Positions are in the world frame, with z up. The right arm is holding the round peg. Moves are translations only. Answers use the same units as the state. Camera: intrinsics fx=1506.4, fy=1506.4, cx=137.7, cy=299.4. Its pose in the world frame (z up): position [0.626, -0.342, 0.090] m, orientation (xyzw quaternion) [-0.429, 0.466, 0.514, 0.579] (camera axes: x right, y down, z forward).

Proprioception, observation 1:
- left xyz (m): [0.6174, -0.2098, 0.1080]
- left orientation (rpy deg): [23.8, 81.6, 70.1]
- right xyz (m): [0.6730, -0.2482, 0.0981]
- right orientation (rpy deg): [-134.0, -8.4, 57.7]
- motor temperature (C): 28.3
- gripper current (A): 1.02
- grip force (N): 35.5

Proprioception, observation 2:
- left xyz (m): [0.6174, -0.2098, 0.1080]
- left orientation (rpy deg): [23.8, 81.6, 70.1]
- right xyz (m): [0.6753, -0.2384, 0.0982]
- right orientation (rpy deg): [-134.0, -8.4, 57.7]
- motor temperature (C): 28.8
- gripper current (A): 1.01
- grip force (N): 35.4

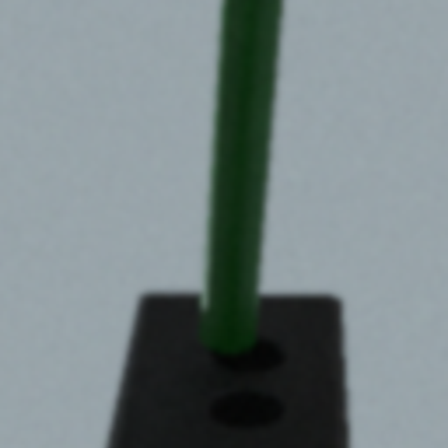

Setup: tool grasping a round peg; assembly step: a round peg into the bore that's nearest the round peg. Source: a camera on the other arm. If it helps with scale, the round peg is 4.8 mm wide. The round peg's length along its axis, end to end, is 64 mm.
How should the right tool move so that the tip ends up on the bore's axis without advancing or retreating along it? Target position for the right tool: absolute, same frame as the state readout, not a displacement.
[0.6748, -0.2390, 0.0962]
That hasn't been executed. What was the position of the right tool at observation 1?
[0.6730, -0.2482, 0.0981]
